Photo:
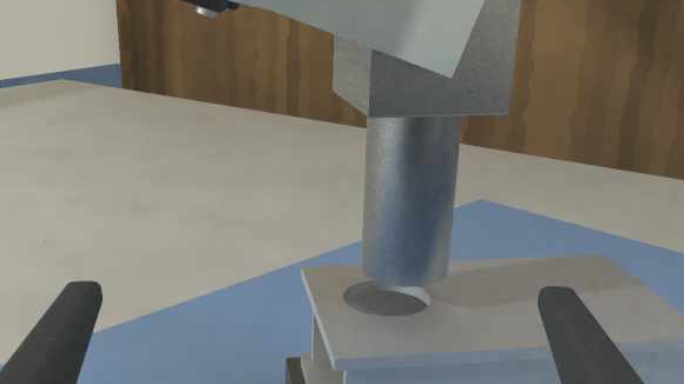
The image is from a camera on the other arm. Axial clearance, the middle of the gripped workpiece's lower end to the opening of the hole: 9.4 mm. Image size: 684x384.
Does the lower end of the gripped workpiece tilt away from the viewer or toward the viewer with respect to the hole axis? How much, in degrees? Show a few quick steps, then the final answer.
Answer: If it were straight, the gripped workpiece would be seen about 68° from end-on
It's seen about 68° from end-on
Its rear end leans 68 - 68 = 0°
Final answer: 0°
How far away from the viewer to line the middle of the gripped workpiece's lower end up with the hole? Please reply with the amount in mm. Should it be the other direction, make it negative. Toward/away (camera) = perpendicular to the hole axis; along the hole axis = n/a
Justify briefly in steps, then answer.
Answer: Lower end at (404, 269), hole at (386, 297)
Gap along the axis ≈ 9.4 mm
Pushed straight in, it lands at (402, 298)
Its miss has a component of 0.3 px toward the viewer
Scale that way ≈ 1.38 px/mm
Offset = 0.3 / 1.38 = 0.2 mm
Final answer: 0.2
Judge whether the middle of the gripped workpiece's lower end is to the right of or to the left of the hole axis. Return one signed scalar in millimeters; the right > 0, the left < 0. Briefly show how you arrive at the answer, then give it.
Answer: Lower end at (404, 269), hole at (386, 297)
Gap along the axis ≈ 9.4 mm
Pushed straight in, it lands at (402, 298)
Its miss has a component of 15.7 px to the right
Scale that way ≈ 3.38 px/mm
Offset = 15.7 / 3.38 = 4.6 mm
Final answer: 4.6
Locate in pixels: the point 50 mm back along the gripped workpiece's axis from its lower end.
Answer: (415, 97)
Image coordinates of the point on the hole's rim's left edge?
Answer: (343, 294)
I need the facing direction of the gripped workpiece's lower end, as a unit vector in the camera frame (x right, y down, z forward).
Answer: [-0.02, 0.92, 0.38]
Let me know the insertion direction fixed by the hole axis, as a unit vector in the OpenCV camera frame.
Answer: [-0.02, 0.92, 0.38]
